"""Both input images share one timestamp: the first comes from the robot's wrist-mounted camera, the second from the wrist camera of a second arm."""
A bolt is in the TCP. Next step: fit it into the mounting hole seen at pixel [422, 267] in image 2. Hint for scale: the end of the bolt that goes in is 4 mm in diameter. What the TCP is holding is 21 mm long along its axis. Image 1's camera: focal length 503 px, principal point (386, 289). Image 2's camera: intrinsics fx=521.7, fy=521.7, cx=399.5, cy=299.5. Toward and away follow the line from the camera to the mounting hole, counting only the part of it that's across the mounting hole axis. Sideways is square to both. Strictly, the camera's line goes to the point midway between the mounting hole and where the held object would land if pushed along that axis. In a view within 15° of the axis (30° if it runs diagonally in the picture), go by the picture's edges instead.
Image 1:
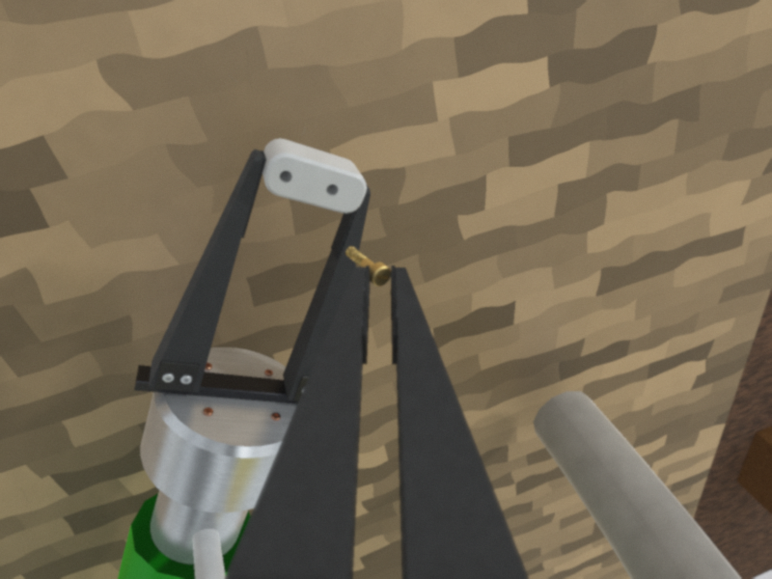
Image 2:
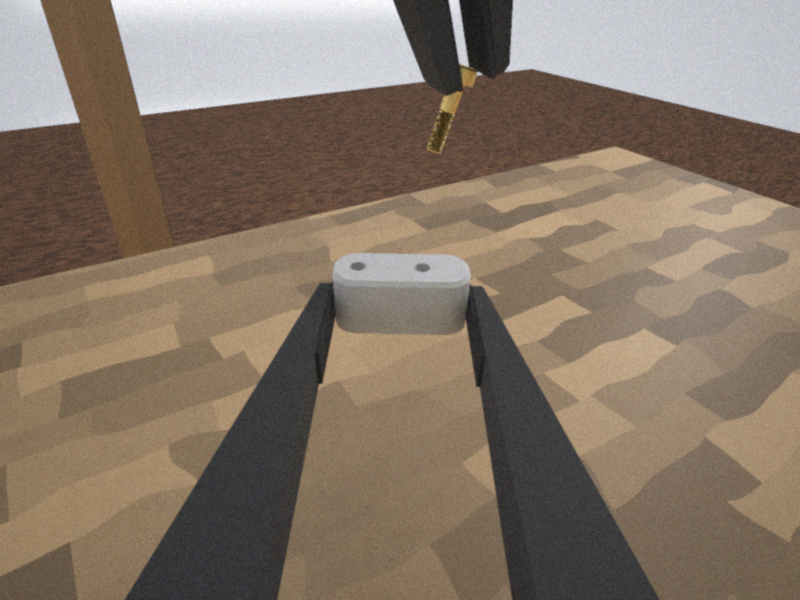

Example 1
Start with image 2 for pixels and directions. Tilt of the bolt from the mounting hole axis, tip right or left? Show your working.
Tip at (433, 150)
20 mm back along its center line: (461, 69)
If it were straight, that would be at (438, 67)
The difference has a component of 24.0 px right
At about 4.24 px/mm, that's 24.0 / 4.24 = 5.7 mm
Its rear end leans asin(5.7 / 20) = 17° that way, so its tip points left
Answer: Left
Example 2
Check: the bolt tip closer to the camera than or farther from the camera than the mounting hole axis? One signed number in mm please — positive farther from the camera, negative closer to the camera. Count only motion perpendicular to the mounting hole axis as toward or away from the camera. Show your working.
Image 2: tip at (433, 150), mounting hole at (422, 267)
Image 1: tip at (350, 251), mounting hole at (332, 189)
Let g be the gap along the axis, d the offset away from image 2's camera, and s the offset to the right in image 2
s ≈ 1.5 mm
In image 2 it looks 30.0 mm out along the axis: 0.84 g + 0.54 d = 30.0
In image 1 it looks 22.4 mm out along the axis: 0.42 g - 0.61 d + 0.67 s = 22.4
Solving: g = 40.4 mm, d = -7.3 mm
Answer: -7.3
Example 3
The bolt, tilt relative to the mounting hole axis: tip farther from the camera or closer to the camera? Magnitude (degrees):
9° closer
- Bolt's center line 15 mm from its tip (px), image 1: (372, 269)
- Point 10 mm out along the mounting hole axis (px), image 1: (337, 199)
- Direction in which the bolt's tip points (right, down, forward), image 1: [-0.57, -0.46, 0.68]
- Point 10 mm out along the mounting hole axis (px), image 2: (423, 239)
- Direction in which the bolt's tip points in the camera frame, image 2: [-0.31, 0.84, 0.46]
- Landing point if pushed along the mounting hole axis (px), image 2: (426, 280)
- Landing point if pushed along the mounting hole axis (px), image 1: (329, 205)
